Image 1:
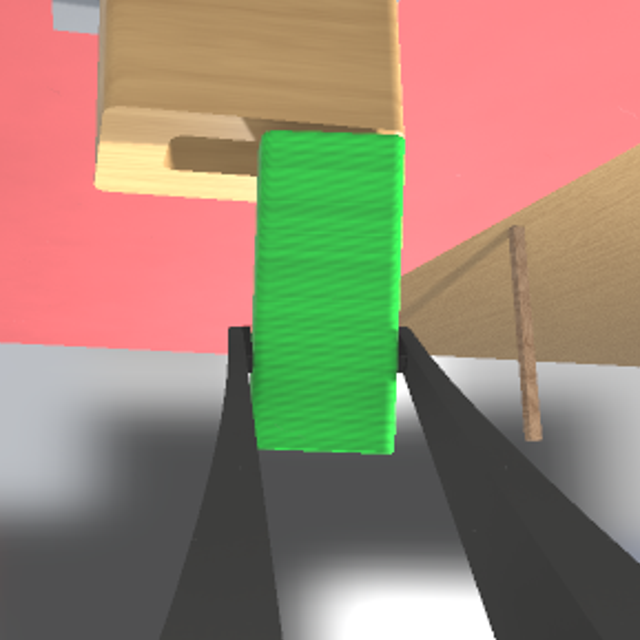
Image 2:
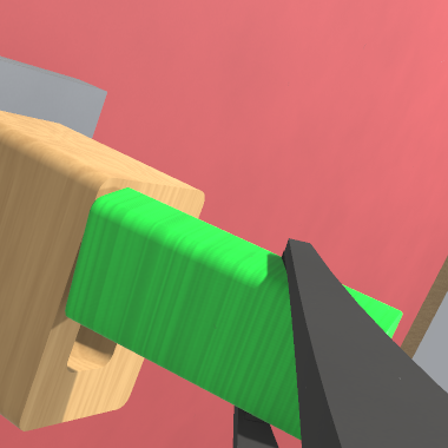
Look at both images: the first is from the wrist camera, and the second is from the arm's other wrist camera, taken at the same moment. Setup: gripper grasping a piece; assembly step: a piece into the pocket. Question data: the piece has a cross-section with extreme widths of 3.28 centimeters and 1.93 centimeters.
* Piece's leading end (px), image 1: [329, 143]
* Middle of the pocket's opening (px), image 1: [231, 157]
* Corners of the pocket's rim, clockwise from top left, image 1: [171, 134], [307, 145], [284, 178], [160, 169]
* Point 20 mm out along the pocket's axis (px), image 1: [232, 232]
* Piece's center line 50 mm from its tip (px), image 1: [321, 353]
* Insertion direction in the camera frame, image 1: [0.00, -0.98, 0.20]
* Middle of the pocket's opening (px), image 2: [106, 316]
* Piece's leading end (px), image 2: [97, 252]
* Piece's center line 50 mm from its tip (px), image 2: [277, 340]
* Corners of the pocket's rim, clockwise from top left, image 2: [103, 260], [147, 260], [108, 366], [63, 374]
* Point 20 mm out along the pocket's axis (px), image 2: [161, 350]
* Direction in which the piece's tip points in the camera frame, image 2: [-0.85, -0.44, 0.31]
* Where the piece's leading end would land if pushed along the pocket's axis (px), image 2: [90, 248]
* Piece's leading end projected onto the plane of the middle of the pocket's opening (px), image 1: [329, 134]

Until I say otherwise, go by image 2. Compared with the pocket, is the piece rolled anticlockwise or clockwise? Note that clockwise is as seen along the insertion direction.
Anticlockwise

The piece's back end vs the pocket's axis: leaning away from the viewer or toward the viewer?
Away

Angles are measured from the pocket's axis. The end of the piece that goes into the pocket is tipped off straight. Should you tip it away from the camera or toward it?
away

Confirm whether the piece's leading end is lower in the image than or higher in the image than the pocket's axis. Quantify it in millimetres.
Higher, 13 mm

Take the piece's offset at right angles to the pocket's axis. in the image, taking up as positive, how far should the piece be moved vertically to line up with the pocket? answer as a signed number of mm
-13 mm

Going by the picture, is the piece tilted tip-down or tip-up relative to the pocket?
tip-down

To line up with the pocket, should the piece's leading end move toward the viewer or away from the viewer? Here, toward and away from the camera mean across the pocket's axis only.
Away

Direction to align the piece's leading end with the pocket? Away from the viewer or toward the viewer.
Away
